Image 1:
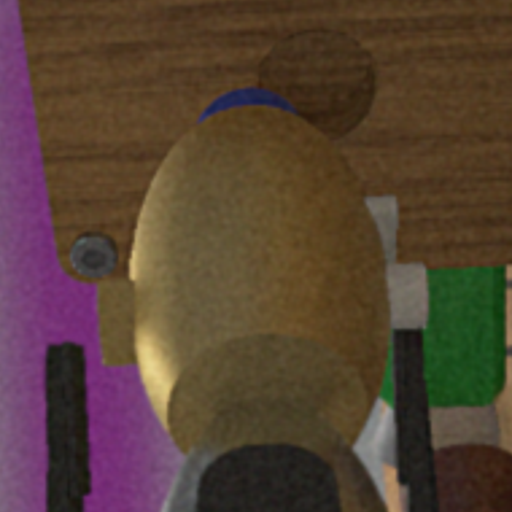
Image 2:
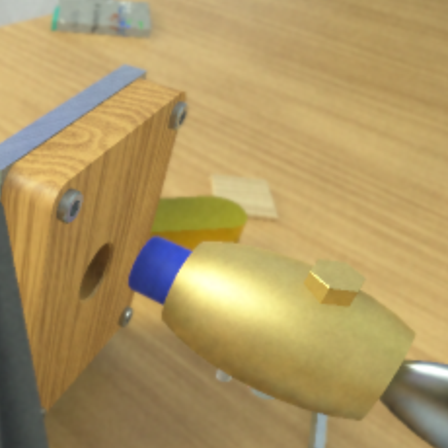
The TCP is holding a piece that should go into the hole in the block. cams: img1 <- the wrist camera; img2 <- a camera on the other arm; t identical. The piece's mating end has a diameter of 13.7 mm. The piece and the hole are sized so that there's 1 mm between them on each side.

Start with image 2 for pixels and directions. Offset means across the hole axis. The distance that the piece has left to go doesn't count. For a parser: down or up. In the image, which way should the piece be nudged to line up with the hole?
down
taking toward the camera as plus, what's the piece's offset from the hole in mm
+5.8 mm
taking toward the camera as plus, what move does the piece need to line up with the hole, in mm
-5.8 mm
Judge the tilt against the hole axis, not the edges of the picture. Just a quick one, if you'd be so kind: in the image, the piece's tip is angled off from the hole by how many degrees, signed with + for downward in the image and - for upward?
-2.0°
